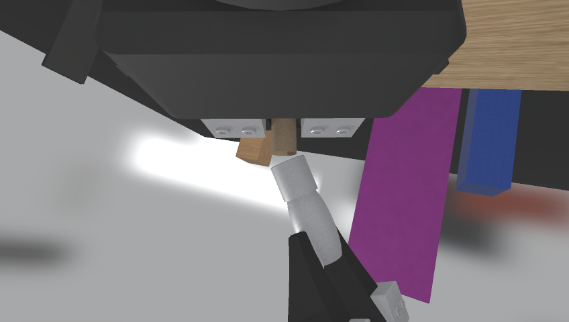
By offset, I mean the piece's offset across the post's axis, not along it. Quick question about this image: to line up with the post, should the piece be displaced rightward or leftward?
It should be displaced leftward.
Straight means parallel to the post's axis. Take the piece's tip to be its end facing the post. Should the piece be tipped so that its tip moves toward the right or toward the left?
Its tip should move toward the right.
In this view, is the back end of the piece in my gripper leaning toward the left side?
No
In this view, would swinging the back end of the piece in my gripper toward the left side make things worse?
No
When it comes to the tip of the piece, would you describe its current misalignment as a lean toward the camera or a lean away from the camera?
Toward
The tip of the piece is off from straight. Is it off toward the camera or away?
toward
